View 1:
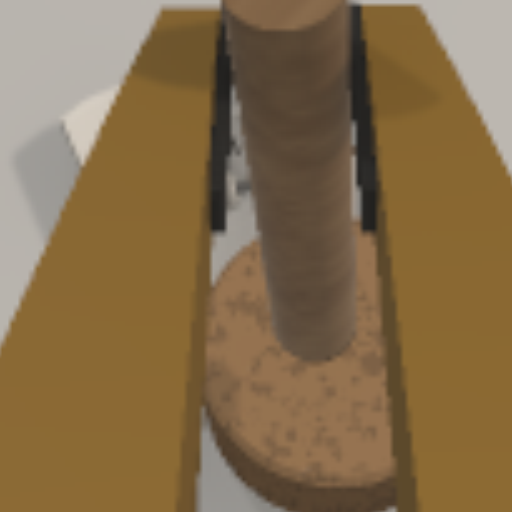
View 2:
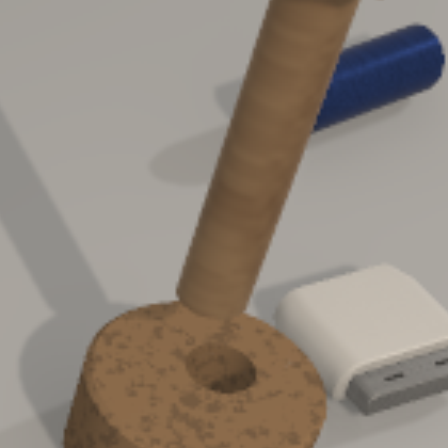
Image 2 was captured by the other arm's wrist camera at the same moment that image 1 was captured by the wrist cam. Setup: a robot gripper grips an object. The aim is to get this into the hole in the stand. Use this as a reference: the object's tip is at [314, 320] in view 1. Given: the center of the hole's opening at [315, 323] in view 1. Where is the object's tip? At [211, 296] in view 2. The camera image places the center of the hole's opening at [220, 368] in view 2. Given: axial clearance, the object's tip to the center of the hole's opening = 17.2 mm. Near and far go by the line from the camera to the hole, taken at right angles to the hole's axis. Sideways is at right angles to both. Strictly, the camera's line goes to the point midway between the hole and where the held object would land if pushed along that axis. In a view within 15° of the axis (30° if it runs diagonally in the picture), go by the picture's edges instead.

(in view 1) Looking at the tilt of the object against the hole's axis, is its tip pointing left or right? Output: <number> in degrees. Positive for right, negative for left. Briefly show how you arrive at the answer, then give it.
Tip at [314, 320]
50 mm back along its center line: [300, 165]
If it were straight, that would be at [316, 168]
The difference has a component of 16.7 px left
At about 8.01 px/mm, that's 16.7 / 8.01 = 2.1 mm
Its top leans asin(2.1 / 50) = 2° that way, so its tip points right
Final answer: 2
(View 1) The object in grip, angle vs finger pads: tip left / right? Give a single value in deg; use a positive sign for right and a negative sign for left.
2
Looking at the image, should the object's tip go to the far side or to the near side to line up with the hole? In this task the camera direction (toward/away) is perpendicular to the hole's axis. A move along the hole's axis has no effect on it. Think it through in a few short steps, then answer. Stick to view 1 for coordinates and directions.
View 1: tip at [314, 320], hole at [315, 323]
View 2: tip at [211, 296], hole at [220, 368]
Let g be the gap along the axis, d the offset away from view 1's camera, and s the offset to the right in view 1
s ≈ -0.2 mm
In view 1 it looks 0.4 mm out along the axis: 0.36 g + 0.93 d = 0.4
In view 2 it looks 11.9 mm out along the axis: 0.76 g + 0.21 d - 0.62 s = 11.9
Solving: g = 17.2 mm, d = -6.2 mm
Final answer: far side
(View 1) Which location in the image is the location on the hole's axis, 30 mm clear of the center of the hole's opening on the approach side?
[317, 247]
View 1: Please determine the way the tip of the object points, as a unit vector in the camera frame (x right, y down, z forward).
[0.08, 0.60, 0.79]
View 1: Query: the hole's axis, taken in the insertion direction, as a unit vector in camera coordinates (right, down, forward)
[0.04, 0.60, 0.80]
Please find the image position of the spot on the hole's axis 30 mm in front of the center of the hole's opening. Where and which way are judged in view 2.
[266, 245]
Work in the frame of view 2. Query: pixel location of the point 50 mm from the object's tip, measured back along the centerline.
[296, 51]
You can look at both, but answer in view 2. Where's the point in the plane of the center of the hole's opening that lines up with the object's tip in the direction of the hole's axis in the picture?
[187, 364]
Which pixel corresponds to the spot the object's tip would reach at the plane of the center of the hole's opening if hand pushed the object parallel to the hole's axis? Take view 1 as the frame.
[313, 359]
